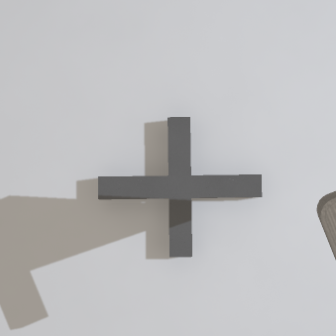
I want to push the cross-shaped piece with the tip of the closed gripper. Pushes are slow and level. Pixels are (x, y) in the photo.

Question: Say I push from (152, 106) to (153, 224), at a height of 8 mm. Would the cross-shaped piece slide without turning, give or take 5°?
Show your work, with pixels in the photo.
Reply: In the photo, it goes mostly down.
The center of mass is at (179, 187).
The push's line passes left of the center of mass.
Pushing down, left of the center of mass, turns it counterclockwise.
Answer: No.
